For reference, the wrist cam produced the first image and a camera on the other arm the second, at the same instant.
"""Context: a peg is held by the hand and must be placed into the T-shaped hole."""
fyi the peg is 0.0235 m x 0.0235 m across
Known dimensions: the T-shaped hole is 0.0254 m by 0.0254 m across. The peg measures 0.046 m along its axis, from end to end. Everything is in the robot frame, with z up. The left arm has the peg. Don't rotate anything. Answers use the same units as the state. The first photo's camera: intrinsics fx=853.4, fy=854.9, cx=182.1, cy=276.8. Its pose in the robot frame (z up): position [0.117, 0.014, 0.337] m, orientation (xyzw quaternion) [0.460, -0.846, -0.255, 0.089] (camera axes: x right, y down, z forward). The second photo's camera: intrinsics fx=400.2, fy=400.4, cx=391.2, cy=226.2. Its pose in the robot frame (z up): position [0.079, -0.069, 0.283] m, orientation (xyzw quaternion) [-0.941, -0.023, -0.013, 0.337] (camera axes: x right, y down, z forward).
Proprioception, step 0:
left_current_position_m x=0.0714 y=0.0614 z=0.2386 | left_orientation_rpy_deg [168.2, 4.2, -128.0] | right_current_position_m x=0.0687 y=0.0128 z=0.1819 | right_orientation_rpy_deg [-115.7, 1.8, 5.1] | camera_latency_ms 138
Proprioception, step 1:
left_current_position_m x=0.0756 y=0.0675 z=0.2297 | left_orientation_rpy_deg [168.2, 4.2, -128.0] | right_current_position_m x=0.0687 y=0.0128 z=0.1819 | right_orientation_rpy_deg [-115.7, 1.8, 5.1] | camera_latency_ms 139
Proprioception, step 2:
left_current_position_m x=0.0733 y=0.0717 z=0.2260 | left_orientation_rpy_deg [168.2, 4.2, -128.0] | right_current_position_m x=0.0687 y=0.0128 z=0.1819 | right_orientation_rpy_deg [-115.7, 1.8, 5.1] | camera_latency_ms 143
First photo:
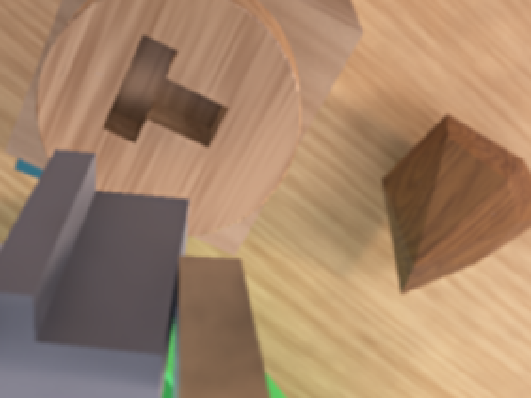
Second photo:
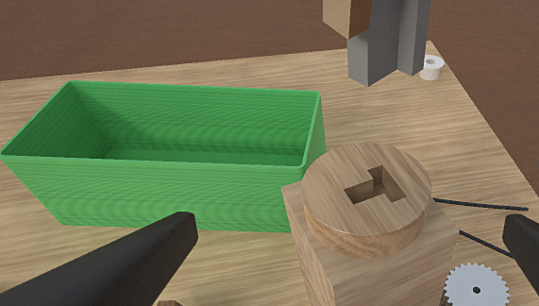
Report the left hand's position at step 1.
x=0.0756 y=0.0675 z=0.2297

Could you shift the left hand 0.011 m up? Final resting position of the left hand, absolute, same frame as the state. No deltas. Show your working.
Now at x=0.0733 y=0.0717 z=0.2260
Move by x=0.0000 y=0.0000 z=0.0110
x: 0.0733 + 0.0000 = 0.0733
y: 0.0717 + 0.0000 = 0.0717
z: 0.2260 + 0.0110 = 0.2370
So: x=0.0733 y=0.0717 z=0.2370
